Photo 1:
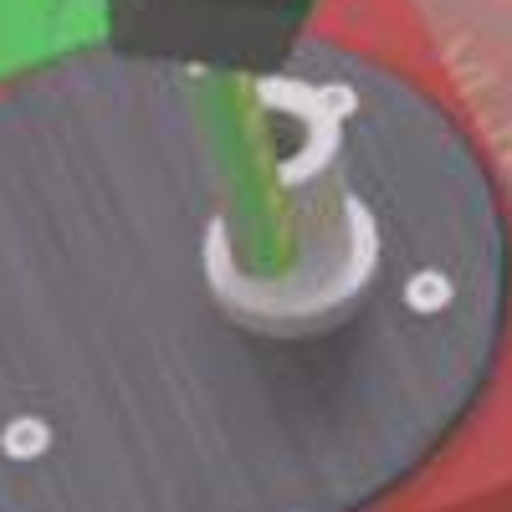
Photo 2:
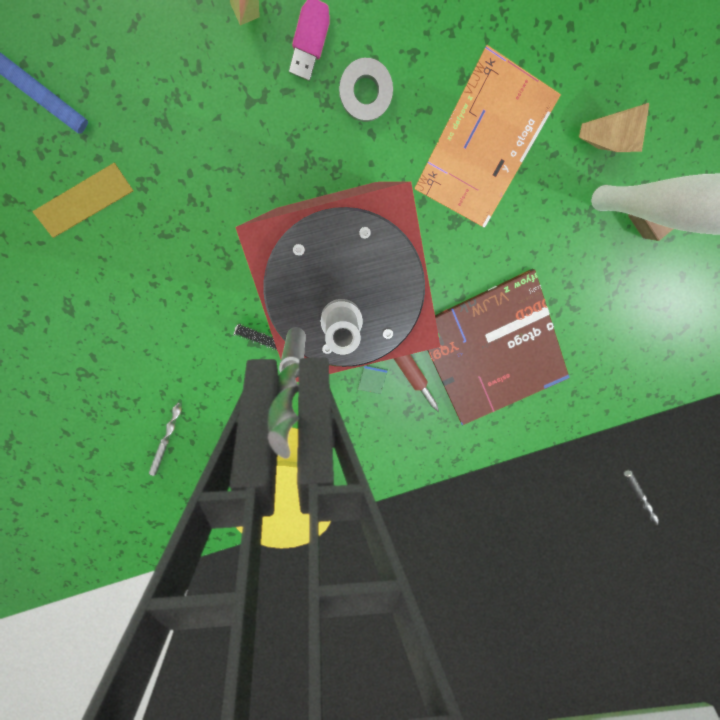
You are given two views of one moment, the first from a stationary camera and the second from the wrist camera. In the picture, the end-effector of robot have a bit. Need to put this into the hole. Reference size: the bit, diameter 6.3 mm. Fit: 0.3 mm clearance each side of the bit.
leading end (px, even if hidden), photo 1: [266, 256]
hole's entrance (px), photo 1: [272, 132]
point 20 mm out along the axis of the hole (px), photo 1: [250, 1]
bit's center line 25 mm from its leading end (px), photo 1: [220, 87]
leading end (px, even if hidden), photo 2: [296, 335]
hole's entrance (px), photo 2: [342, 338]
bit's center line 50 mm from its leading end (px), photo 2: [286, 396]
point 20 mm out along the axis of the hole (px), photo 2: [344, 360]
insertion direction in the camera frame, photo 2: [-0.06, -0.38, 0.92]
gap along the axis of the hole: 3 mm
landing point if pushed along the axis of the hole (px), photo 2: [296, 333]
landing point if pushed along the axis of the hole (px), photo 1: [269, 273]
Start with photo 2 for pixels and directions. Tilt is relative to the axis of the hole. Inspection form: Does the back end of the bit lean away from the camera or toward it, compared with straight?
The back end leans 3° toward the camera.
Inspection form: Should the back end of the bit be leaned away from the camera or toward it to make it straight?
The back end should be leaned 3° away from the camera.
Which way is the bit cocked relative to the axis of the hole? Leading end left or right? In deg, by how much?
left, 2°
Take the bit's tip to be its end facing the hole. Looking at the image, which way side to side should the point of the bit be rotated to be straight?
Right
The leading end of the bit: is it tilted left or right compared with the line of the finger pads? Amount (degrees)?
0°
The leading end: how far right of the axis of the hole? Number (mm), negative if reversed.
-16
